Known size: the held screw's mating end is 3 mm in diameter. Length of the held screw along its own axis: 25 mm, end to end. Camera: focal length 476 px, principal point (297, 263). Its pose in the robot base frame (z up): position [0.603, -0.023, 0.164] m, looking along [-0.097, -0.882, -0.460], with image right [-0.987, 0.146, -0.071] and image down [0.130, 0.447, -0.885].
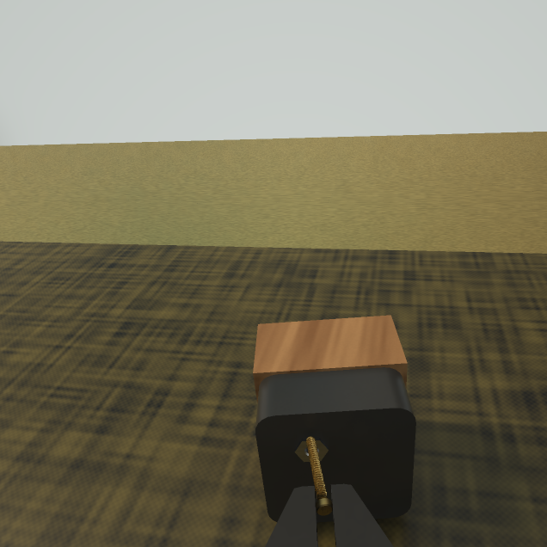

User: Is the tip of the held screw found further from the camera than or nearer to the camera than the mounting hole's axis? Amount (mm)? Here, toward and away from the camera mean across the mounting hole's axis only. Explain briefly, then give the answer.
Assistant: Leading end at (310, 439), mounting hole at (311, 451)
Gap along the axis ≈ 0.3 mm
Pushed straight in, it lands at (310, 438)
Its miss has a component of 12.5 px nearer to the camera
Scale that way ≈ 2.22 px/mm
Offset = 12.5 / 2.22 = 5.6 mm
Answer: 5.6 mm nearer
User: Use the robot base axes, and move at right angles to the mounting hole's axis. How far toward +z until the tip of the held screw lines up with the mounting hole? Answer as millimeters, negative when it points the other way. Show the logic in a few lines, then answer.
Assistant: Move to the right ≈ 0.2 mm, along [-0.99, 0.13, -0.02]
Move further from the camera ≈ 5.6 mm, along [0.02, 0.00, -1.00]
z: 0.2 × -0.02 + 5.6 × -1.0 = -5.6 mm
Answer: -5.6
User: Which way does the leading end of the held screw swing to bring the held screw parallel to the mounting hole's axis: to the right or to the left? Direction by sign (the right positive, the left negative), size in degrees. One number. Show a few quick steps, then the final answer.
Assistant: Leading end at (310, 439)
20 mm back along its center line: (321, 495)
If it were straight, that would be at (313, 496)
The difference has a component of 8.5 px to the right
At about 3.57 px/mm, that's 8.5 / 3.57 = 2.4 mm
Its tail end leans asin(2.4 / 20) = 7° that way, so its leading end points to the left
Answer: 7
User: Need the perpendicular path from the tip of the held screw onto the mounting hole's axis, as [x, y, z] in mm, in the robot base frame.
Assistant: [-0.1, 0.0, -5.6]
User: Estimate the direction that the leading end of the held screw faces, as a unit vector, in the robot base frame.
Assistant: [-0.01, -1.00, 0.00]
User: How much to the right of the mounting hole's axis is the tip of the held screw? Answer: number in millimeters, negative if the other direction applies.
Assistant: -0.2
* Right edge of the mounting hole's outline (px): (317, 451)
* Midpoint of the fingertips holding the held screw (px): (323, 491)
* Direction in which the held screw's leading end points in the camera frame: [-0.13, -0.45, 0.88]
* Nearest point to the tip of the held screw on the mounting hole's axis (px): (311, 452)
